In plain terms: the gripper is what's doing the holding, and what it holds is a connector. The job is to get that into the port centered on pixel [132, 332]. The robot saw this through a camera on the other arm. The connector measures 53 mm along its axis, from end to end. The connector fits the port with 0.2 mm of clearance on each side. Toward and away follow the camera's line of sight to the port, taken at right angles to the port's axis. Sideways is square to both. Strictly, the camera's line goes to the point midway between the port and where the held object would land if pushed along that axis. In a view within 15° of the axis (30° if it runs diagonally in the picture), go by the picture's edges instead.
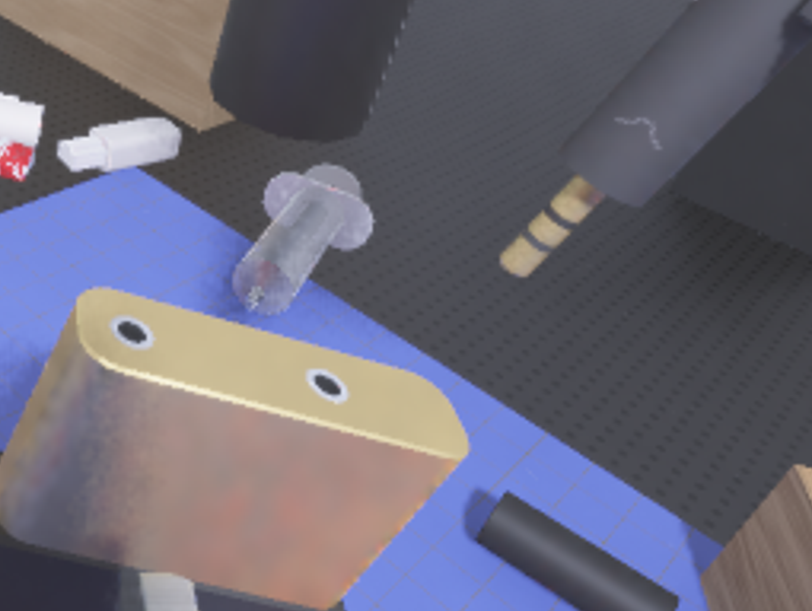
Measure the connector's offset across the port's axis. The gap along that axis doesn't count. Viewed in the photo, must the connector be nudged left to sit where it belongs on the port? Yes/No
Yes

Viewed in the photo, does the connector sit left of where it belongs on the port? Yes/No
No

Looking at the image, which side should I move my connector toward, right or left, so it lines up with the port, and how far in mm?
Left, 33 mm

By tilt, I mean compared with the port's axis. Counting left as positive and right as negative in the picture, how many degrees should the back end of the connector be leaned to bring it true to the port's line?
5°

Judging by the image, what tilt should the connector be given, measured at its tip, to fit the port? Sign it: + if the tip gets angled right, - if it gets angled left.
5°

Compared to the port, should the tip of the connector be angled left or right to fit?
Right.
